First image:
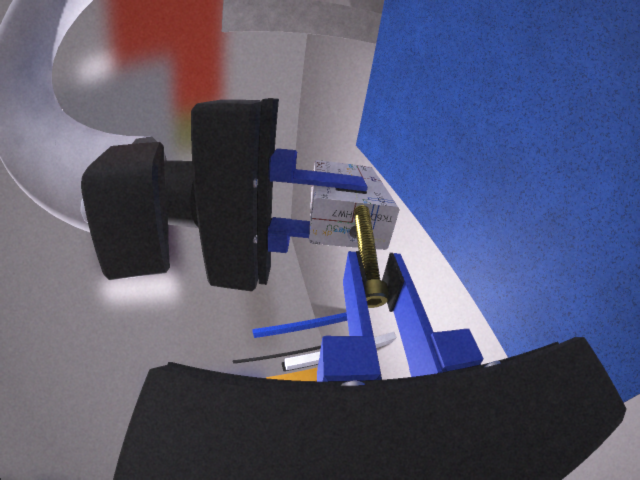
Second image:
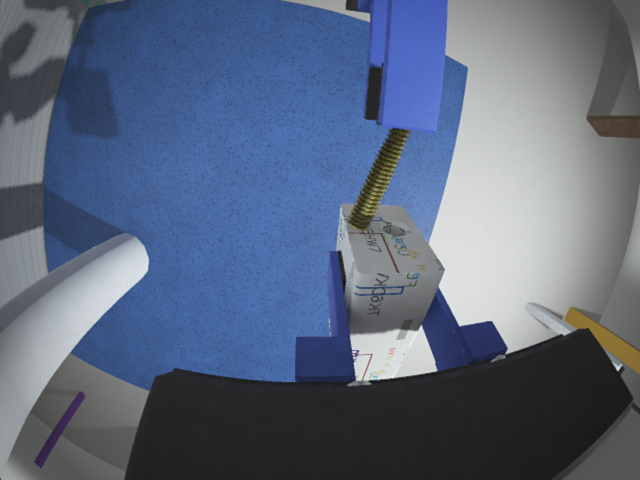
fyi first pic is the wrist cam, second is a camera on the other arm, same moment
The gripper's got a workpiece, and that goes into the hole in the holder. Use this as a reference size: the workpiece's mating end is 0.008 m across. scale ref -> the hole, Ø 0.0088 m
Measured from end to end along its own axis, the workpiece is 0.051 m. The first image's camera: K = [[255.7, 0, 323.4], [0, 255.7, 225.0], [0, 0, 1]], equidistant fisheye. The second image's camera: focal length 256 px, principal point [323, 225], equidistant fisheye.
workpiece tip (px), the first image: [361, 210]
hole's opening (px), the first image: [357, 233]
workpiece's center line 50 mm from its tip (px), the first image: [373, 299]
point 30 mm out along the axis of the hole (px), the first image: [366, 268]
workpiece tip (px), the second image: [356, 225]
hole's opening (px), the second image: [394, 227]
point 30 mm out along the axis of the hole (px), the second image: [409, 145]
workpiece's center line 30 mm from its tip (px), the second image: [394, 144]
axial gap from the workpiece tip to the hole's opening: 1 mm
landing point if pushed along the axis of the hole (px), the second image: [356, 228]
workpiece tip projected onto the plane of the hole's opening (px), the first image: [361, 209]
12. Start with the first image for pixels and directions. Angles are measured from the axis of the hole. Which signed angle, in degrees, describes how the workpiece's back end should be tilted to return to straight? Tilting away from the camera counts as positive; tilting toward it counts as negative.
-16°
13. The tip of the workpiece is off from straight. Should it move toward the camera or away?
away
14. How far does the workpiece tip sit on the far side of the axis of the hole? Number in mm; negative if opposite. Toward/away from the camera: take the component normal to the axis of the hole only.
-13
